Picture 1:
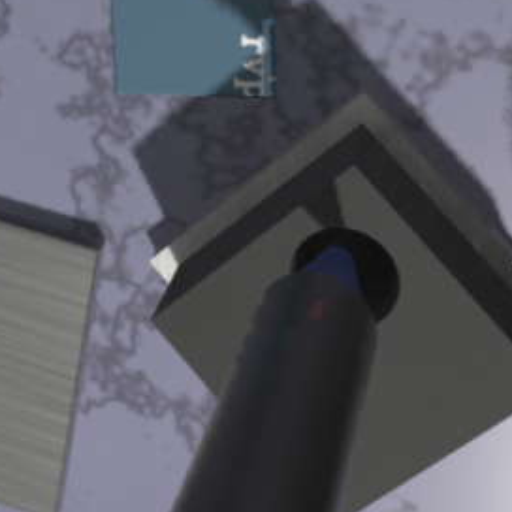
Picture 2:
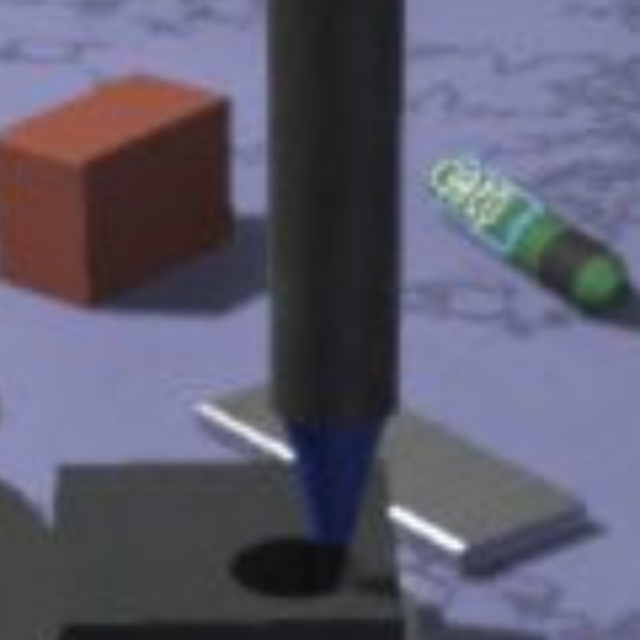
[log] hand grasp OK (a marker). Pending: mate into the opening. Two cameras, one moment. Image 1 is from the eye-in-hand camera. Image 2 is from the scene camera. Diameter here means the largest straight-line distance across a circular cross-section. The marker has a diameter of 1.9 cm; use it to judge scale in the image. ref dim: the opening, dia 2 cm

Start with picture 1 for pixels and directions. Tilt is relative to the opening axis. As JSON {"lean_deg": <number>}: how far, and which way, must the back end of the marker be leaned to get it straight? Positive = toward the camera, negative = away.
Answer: {"lean_deg": 3}
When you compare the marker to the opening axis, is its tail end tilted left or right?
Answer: left
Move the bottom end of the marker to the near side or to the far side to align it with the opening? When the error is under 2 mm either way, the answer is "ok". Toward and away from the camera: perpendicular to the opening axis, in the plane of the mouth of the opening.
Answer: far side
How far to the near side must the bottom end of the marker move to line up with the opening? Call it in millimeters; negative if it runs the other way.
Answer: -7.0
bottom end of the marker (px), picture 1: [343, 242]
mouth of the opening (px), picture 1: [343, 279]
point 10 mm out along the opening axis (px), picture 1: [339, 306]
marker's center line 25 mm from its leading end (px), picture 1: [319, 318]
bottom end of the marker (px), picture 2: [333, 580]
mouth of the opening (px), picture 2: [296, 567]
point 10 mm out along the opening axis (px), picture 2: [295, 507]
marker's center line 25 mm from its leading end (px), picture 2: [334, 420]
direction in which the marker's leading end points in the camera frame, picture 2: [-0.01, 0.89, 0.45]
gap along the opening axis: 0.2 mm
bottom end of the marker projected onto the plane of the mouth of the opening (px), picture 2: [333, 581]
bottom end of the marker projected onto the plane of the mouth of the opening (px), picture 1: [343, 242]
